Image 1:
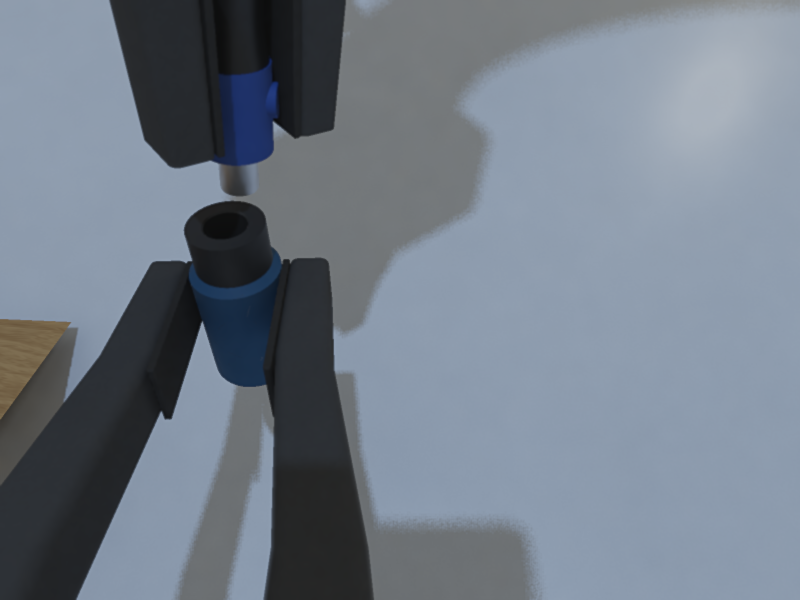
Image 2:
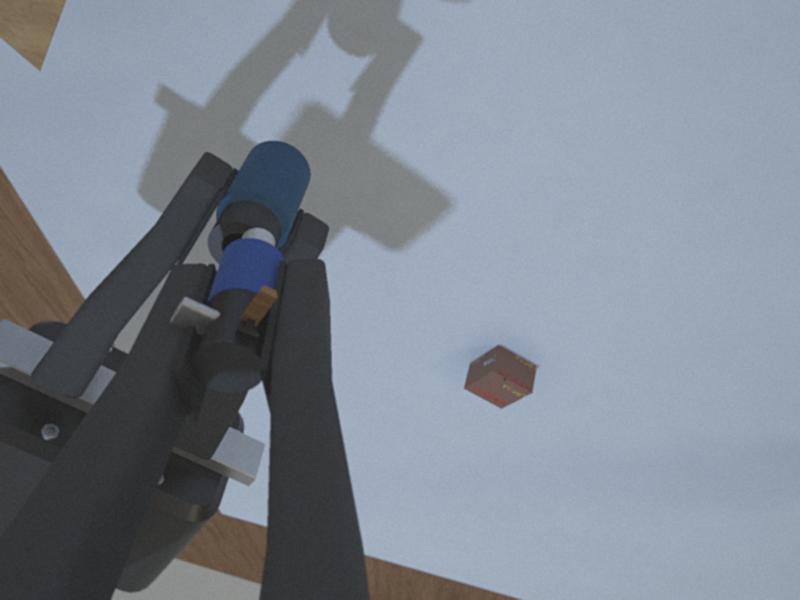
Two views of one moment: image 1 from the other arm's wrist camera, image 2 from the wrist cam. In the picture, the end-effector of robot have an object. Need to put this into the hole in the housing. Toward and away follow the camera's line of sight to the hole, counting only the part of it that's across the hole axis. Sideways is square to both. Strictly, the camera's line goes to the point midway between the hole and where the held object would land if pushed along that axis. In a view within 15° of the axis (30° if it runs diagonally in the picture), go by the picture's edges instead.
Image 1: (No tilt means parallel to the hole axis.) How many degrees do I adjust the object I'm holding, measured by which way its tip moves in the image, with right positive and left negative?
7°
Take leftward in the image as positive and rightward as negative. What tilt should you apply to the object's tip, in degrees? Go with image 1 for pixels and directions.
-7°
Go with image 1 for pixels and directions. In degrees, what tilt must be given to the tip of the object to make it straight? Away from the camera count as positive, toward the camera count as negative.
+2°
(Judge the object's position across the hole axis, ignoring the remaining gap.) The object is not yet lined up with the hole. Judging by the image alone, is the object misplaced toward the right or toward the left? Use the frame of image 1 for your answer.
Toward the right
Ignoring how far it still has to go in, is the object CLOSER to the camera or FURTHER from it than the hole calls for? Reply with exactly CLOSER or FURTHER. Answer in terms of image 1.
FURTHER
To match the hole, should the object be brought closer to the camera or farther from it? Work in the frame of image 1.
Closer
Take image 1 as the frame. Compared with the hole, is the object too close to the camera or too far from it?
Too far
